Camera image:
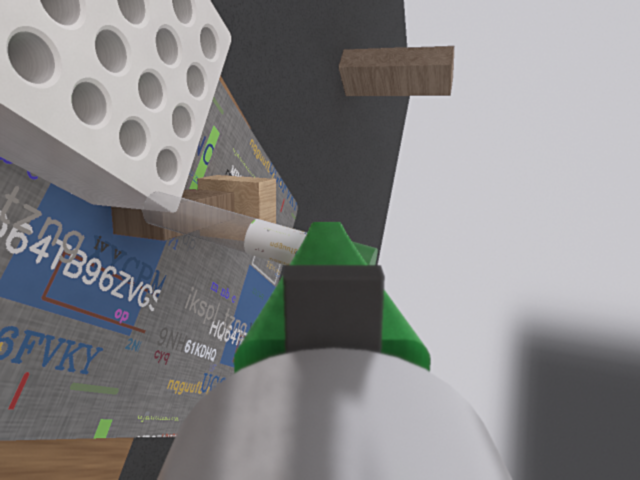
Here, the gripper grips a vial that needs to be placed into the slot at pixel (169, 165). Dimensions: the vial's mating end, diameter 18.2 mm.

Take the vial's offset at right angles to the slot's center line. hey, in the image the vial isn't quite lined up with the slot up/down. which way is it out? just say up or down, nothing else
down
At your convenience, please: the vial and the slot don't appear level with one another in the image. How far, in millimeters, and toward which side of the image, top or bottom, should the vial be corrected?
Toward the top, 24.1 mm
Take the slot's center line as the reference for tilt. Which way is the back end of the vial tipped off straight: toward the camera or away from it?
The back end is tipped away from the camera.
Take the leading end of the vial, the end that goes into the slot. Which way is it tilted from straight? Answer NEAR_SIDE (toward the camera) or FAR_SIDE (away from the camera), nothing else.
NEAR_SIDE
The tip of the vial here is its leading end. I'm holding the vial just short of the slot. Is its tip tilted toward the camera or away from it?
Toward the camera.
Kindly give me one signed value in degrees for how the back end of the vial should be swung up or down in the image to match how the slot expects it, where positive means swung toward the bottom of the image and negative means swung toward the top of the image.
-9°
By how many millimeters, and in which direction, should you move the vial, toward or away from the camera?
22.5 mm away from the camera
